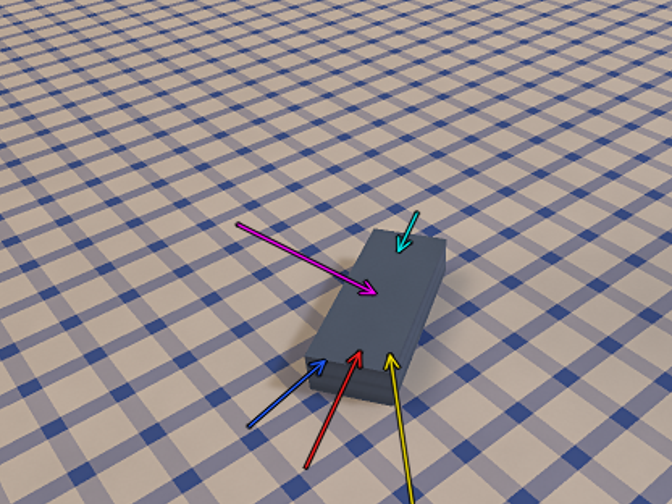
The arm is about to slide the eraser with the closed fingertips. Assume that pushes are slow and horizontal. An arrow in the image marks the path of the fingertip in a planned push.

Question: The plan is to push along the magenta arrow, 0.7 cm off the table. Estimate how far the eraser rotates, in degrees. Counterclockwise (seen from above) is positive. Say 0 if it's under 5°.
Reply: -28
